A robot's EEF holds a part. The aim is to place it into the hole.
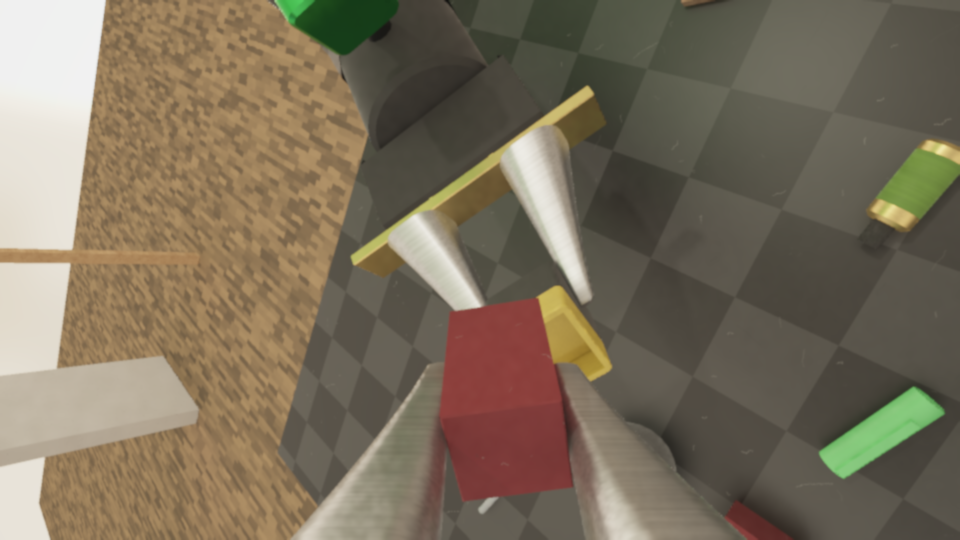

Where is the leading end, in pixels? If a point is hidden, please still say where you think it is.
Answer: (500, 341)
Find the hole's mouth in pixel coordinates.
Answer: (550, 360)
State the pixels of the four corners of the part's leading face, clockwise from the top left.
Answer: (451, 311), (537, 298), (547, 368), (467, 380)
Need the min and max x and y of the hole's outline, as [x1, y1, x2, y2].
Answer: [494, 312, 604, 404]
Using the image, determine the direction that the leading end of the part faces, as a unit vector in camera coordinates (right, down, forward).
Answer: [0.00, -0.43, 0.90]
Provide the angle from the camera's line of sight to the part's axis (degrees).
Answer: 34°
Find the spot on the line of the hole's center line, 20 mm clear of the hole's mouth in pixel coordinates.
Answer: (558, 397)
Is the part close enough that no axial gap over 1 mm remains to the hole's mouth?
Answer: No
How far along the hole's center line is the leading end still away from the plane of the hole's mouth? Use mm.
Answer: 25.7 mm
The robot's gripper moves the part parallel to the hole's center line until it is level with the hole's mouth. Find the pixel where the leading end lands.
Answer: (497, 298)
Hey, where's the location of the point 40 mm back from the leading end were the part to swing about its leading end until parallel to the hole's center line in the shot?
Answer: (508, 443)
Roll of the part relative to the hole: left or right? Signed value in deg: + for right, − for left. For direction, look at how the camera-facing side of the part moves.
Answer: 26
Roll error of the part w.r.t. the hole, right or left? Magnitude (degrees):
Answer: Right, 26°
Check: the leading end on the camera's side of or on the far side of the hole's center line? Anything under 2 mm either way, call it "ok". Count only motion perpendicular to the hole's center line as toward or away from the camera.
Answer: Camera's side
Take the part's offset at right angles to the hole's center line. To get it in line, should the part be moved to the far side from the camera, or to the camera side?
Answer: To the far side from the camera, 28.3 mm.
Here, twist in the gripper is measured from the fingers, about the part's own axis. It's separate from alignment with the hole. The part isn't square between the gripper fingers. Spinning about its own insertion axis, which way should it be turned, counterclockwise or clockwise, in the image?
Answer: clockwise
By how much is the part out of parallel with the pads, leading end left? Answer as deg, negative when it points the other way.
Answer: 0
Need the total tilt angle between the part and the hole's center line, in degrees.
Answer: 0°
